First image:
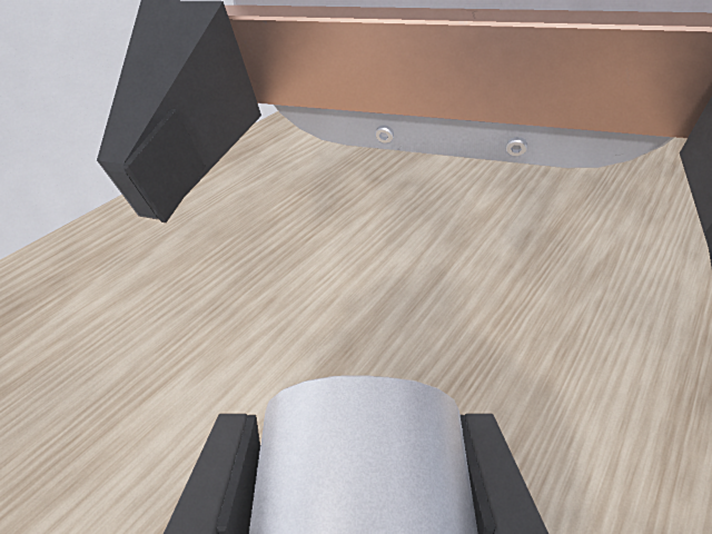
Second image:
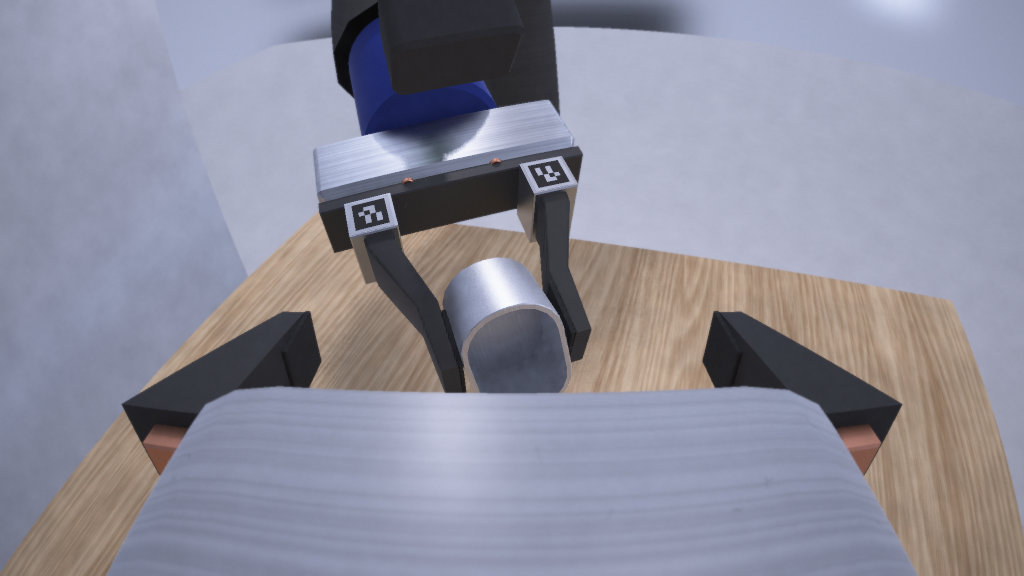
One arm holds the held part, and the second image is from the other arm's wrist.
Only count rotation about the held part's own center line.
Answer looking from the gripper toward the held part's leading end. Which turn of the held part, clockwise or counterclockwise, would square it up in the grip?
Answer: counterclockwise
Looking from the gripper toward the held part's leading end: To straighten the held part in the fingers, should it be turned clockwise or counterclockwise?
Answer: counterclockwise
